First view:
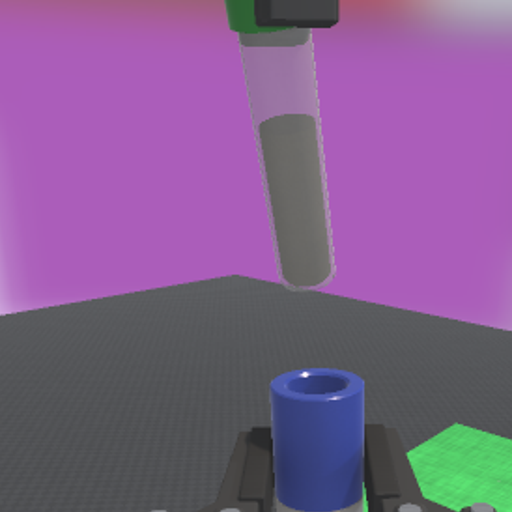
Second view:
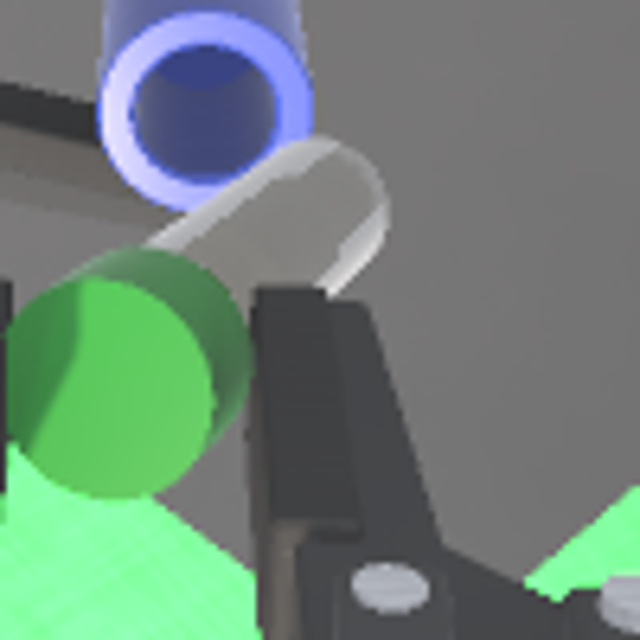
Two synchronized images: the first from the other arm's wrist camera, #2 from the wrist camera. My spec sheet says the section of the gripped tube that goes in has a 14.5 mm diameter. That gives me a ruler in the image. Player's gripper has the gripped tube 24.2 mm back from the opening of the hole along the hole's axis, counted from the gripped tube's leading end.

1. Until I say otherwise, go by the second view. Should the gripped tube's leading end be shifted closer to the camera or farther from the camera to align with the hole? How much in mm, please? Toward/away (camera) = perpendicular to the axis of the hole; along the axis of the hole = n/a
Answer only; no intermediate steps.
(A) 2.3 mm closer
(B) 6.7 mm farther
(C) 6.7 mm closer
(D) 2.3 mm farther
A
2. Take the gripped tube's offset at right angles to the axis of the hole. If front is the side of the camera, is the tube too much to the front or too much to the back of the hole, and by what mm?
Too much to the back, 2.3 mm.
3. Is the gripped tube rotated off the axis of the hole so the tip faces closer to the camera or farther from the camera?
Farther
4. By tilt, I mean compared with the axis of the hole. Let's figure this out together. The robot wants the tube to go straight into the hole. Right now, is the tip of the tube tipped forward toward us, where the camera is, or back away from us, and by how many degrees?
Back away from us, 12 degrees.
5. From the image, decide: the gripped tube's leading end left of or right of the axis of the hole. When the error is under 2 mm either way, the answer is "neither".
Right
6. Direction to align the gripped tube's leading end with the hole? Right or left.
Left
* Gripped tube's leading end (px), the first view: (307, 278)
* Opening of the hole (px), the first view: (317, 382)
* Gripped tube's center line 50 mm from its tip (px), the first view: (278, 60)
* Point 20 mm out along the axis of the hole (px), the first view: (315, 304)
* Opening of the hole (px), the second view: (205, 114)
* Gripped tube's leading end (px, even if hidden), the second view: (321, 206)
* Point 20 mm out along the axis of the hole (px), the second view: (209, 182)
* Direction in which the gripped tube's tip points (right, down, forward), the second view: [0.32, -0.25, 0.91]
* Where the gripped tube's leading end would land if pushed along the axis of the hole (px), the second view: (307, 122)
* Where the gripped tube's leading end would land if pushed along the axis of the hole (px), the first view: (309, 368)
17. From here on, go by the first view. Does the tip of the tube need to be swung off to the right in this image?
No.
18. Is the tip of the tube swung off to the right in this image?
Yes.
